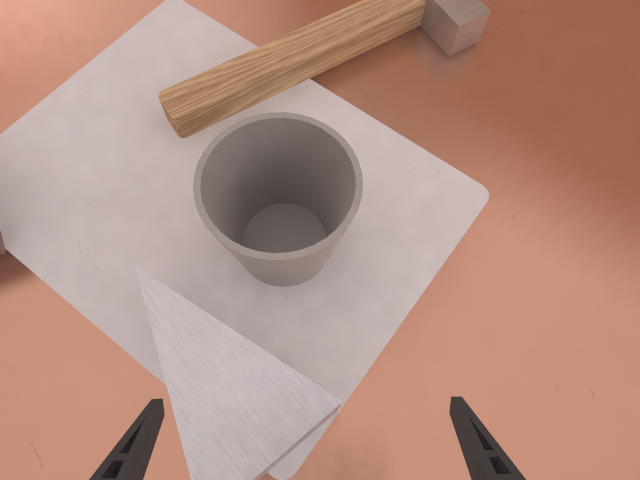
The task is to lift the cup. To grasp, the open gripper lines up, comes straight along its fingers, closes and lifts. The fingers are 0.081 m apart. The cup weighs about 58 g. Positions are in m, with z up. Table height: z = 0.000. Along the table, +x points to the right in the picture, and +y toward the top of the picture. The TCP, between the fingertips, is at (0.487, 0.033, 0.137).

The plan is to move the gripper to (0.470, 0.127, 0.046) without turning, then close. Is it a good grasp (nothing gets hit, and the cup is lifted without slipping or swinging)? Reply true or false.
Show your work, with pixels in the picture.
Open fingertips: (198, 234) and (355, 234)
Their height above the table: 0.046 m
Way in: clear.
The fingers overlap it by 0.038 m from their tips.
Width at the pads: 0.065 m
Once gripped, the pads press on it about 20° from head-on.
Weight: about 58 g
Center of mass: (282, 217)
The pads can hold that.
Answer: true
